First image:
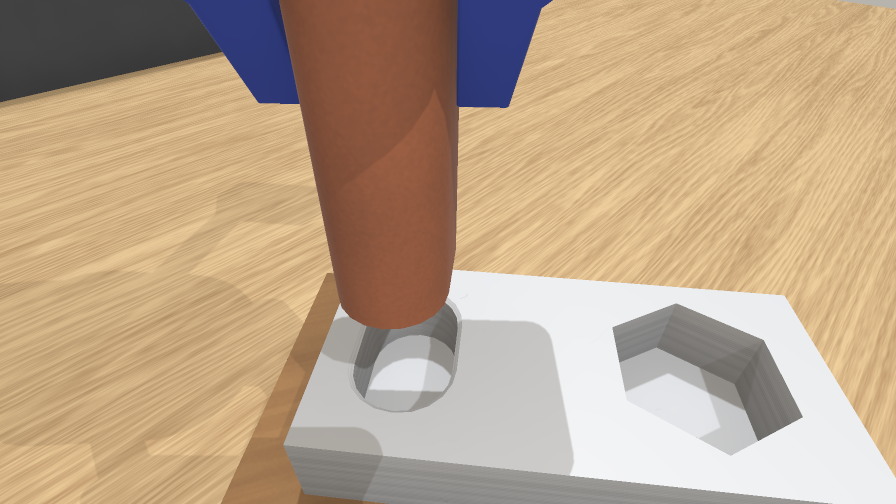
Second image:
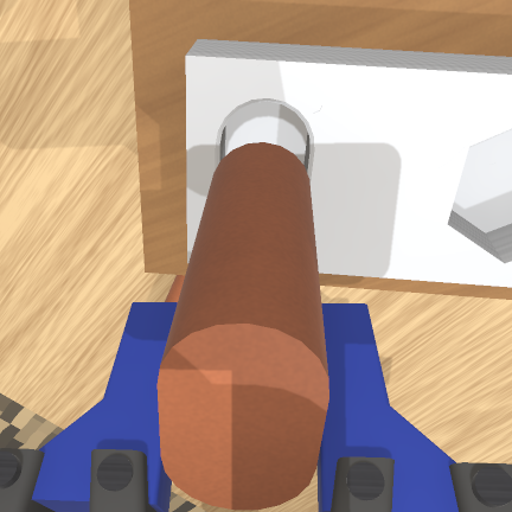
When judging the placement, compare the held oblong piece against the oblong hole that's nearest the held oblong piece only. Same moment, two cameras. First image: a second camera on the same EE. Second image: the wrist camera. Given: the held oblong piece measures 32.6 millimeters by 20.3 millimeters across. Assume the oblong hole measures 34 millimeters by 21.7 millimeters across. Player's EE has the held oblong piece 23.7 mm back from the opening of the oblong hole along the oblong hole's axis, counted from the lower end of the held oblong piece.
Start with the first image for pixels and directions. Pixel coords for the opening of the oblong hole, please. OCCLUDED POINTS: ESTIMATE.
(407, 342)
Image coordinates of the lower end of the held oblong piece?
(400, 265)
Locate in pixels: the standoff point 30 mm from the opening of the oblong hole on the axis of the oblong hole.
(399, 238)
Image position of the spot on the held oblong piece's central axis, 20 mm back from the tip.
(393, 176)
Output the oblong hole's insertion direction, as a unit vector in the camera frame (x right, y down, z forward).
[-0.01, 0.76, 0.65]
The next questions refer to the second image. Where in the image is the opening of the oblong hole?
(262, 173)
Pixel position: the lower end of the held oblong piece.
(258, 218)
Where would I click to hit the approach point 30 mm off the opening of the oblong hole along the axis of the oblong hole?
(257, 229)
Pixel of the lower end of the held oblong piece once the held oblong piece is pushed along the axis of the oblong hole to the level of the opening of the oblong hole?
(262, 176)
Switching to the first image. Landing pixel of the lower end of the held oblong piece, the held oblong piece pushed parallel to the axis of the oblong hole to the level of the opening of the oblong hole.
(407, 344)
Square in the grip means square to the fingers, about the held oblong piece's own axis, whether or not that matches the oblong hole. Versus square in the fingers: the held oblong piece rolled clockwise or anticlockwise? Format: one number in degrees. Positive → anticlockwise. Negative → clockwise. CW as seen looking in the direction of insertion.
-5
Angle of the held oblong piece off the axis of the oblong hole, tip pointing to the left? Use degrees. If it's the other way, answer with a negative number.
0
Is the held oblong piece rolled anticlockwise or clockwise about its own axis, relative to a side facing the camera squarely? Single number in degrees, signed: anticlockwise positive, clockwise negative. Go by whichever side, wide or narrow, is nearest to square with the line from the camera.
-14
